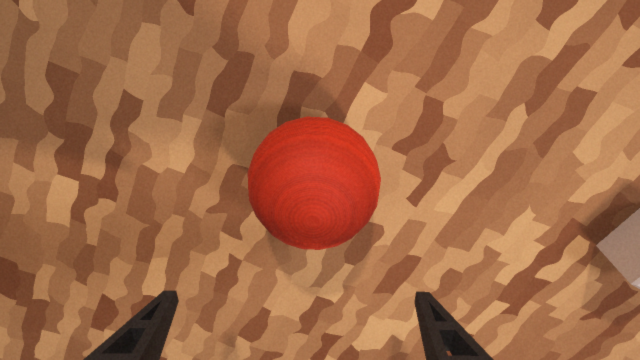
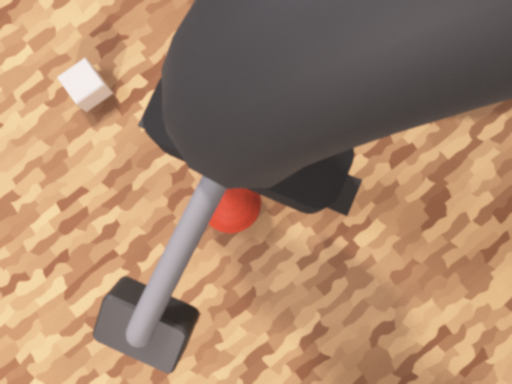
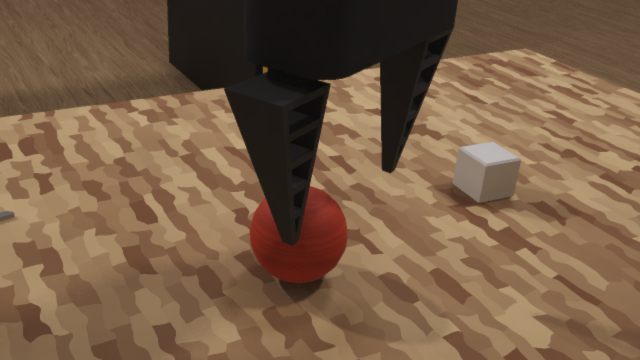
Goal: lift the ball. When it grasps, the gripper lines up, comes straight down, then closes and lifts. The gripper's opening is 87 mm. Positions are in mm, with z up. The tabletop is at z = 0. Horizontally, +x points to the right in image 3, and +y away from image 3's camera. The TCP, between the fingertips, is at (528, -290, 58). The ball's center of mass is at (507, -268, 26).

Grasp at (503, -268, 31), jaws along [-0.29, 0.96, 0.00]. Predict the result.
It's held firmly, and lifts cleanly.
